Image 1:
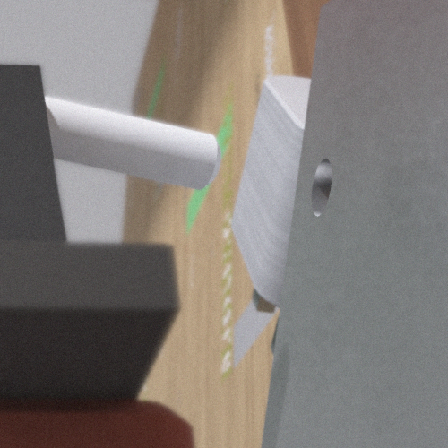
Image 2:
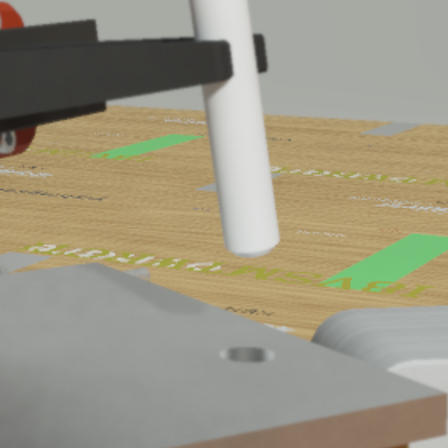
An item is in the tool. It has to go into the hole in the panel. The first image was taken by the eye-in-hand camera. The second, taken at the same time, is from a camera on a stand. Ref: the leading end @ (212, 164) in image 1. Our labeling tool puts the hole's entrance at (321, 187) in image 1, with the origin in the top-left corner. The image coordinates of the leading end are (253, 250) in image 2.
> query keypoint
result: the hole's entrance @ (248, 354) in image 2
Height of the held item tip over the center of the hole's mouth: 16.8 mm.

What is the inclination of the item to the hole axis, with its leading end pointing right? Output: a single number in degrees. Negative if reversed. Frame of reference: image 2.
8
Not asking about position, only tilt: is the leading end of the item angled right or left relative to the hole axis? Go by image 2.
right
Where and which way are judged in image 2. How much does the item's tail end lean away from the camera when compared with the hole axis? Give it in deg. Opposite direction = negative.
-10
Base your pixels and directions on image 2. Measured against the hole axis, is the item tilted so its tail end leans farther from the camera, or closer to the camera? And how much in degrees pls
closer, 10°
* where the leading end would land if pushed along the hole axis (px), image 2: (252, 356)
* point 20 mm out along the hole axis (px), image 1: (190, 169)
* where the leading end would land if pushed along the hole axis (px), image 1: (322, 179)
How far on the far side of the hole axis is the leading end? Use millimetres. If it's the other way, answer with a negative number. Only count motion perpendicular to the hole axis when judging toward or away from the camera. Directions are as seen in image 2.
-1.0
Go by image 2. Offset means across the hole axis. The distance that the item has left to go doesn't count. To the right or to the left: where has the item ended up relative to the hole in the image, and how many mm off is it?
To the right, 0.7 mm
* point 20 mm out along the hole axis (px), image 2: (248, 228)
